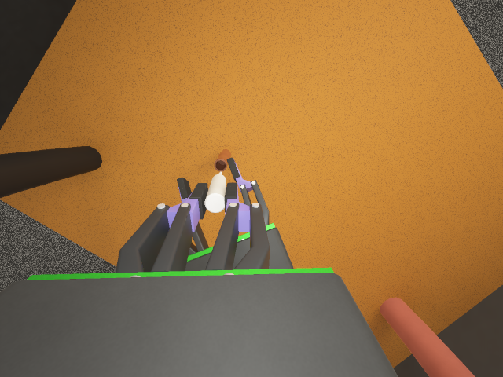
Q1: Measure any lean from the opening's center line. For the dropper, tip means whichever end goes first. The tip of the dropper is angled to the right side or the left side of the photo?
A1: It is angled to the left side.
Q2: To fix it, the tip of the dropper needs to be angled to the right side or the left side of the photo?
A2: It needs to be angled to the right side.
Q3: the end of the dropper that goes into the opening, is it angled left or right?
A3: left
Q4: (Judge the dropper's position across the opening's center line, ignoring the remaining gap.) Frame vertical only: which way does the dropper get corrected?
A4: Toward the top
